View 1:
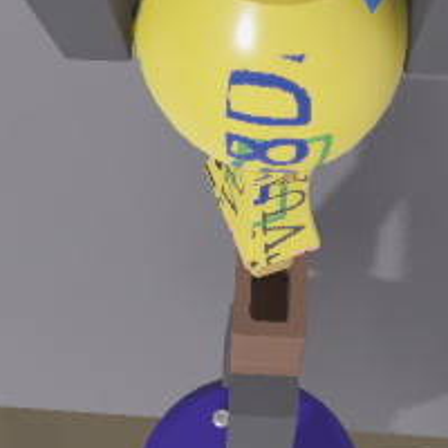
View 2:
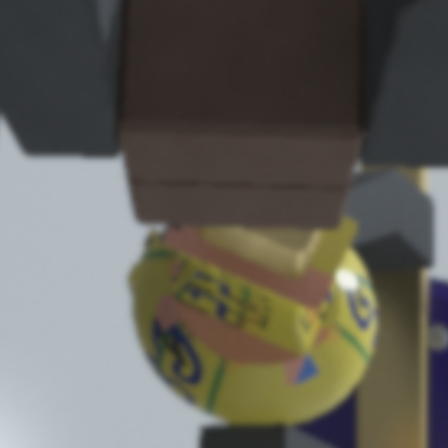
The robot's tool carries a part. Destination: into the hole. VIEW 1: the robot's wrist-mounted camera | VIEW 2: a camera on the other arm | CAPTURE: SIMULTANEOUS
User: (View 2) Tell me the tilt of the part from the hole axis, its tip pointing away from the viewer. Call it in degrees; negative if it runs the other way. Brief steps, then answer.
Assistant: Tip at x=263, y=205
50 mm back along its center line: x=254, y=306
If it were straight, that would be at x=254, y=312
The difference has a component of 5.9 px away from the viewer
At about 6.53 px/mm, that's 5.9 / 6.53 = 0.9 mm
Its tail end leans asin(0.9 / 50) = 1° that way, so its tip points toward the viewer
=> -1
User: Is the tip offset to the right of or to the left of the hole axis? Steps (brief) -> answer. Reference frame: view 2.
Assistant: Tip at x=263, y=205, hole at x=239, y=161
Gap along the axis ≈ 22.6 mm
Pushed straight in, it lands at x=269, y=134
Its miss has a component of 28.2 px to the right
Scale that way ≈ 10.04 px/mm
Offset = 28.2 / 10.04 = 2.8 mm
=> Right
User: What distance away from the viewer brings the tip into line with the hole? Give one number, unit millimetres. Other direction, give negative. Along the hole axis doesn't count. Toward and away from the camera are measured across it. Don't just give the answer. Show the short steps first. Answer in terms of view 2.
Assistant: View 2: tip at x=263, y=205, hole at x=239, y=161
View 1: tip at x=259, y=239, hole at x=271, y=286
Let g be the gap along the axis, d the offset away from view 2's camera, and s the offset to the right in view 2
s ≈ 2.8 mm
In view 2 it looks 5.0 mm out along the axis: 0.34 g - 0.94 d + 0.03 s = 5.0
In view 1 it looks 7.6 mm out along the axis: 0.46 g - 0.08 d - 0.89 s = 7.6
Solving: g = 22.4 mm, d = 2.9 mm
=> -2.9
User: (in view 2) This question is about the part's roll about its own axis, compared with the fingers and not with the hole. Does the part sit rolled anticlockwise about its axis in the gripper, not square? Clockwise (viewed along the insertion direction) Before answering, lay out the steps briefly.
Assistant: Across its tip, its midline runs from x=210, y=183 to x=316, y=228
Square in the fingers, that would run from x=205, y=204 to x=320, y=207
So it's rolled about 23° anticlockwise
=> Yes
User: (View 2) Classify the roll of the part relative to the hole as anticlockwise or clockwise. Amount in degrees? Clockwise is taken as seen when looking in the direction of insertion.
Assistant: Anticlockwise, 23°
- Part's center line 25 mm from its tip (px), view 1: x=263, y=155
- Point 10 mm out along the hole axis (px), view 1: x=273, y=260
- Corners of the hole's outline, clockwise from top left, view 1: x=252, y=251, x=291, y=253, x=290, y=321, x=249, y=319
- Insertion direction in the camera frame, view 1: [-0.05, 0.60, 0.80]
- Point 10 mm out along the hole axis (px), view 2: x=238, y=194
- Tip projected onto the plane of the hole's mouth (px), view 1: x=254, y=299
